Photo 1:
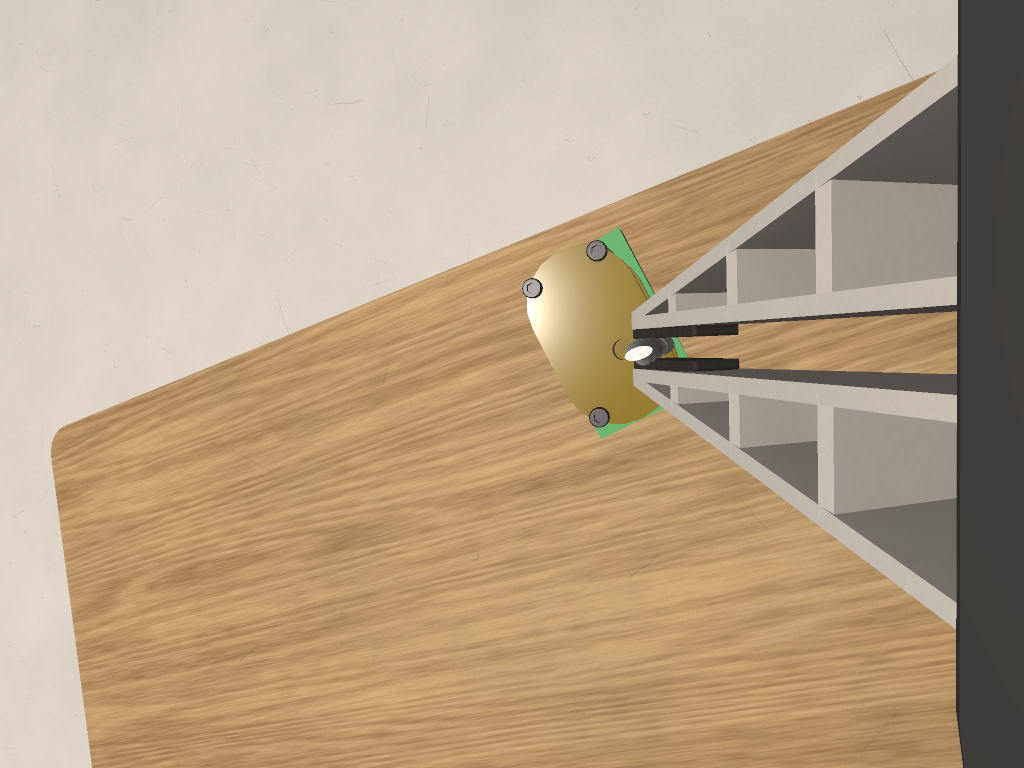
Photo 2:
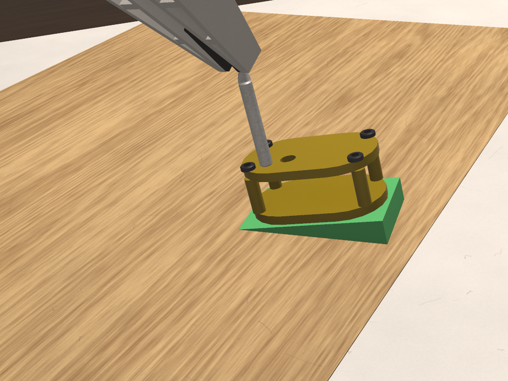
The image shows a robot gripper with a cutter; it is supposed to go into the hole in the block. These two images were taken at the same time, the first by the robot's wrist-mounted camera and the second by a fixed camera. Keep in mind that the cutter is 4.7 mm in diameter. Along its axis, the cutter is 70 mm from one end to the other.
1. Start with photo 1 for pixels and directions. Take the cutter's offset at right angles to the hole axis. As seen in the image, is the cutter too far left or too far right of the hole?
Too far right
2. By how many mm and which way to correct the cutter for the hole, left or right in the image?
11.4 mm left
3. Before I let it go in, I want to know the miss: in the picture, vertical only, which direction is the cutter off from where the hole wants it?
Up
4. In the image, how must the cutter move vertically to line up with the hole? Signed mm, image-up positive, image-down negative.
-1.4 mm
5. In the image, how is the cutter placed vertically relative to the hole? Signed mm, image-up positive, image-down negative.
+1.4 mm
